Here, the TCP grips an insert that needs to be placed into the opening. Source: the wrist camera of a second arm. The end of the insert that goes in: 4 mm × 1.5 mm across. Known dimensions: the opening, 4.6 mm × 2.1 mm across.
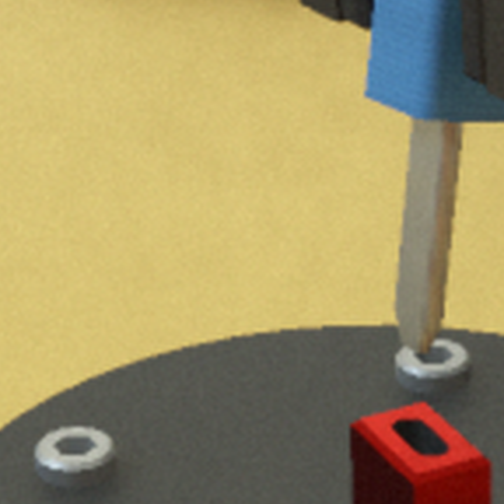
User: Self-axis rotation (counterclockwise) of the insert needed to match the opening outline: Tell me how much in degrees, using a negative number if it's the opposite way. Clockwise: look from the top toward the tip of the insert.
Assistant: 2
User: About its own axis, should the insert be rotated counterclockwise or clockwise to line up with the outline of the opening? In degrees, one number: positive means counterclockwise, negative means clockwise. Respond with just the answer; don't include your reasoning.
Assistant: 2
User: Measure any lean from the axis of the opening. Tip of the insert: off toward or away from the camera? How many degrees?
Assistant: Toward, 13°
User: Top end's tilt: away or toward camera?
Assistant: away
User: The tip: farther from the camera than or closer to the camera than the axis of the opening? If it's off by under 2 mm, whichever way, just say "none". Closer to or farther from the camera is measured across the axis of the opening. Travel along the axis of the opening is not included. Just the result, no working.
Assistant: farther
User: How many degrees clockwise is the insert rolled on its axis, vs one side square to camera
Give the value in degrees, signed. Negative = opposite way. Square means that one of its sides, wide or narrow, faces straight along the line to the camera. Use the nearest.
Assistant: -29
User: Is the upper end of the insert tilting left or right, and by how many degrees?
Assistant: Right, 5 degrees
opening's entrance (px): (420, 437)
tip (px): (415, 348)
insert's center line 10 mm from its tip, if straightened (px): (415, 174)
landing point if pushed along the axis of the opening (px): (414, 414)
